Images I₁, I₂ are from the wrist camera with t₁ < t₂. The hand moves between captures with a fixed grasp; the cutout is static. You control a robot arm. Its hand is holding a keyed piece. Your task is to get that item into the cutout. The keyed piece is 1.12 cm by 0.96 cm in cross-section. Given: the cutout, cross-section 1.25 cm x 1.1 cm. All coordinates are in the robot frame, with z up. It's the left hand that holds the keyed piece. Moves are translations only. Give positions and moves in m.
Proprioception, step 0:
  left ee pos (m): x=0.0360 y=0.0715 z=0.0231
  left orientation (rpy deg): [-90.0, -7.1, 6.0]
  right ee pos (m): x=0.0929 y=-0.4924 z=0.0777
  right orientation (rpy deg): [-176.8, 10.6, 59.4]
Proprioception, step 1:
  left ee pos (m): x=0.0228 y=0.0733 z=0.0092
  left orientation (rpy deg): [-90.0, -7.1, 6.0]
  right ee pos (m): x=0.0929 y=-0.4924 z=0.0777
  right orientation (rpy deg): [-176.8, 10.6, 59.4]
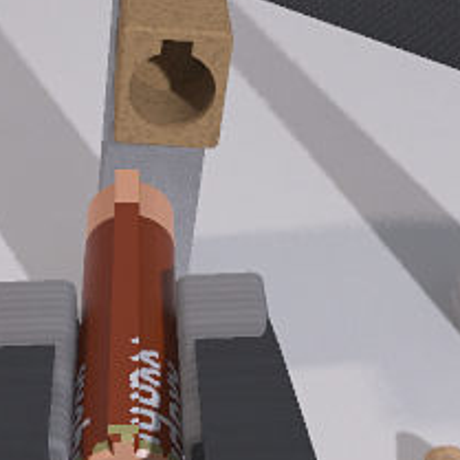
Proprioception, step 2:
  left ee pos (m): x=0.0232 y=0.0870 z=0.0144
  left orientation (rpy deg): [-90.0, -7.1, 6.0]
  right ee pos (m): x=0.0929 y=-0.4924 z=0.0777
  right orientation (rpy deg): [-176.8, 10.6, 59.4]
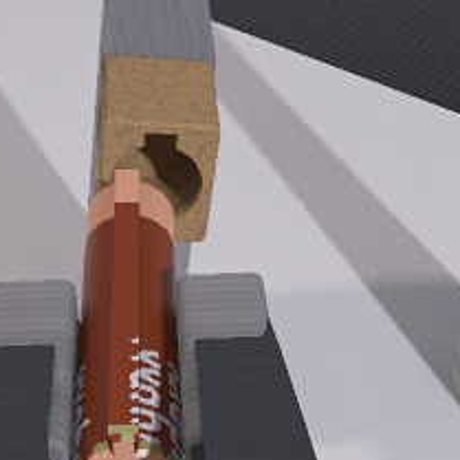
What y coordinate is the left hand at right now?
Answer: 0.0870 m
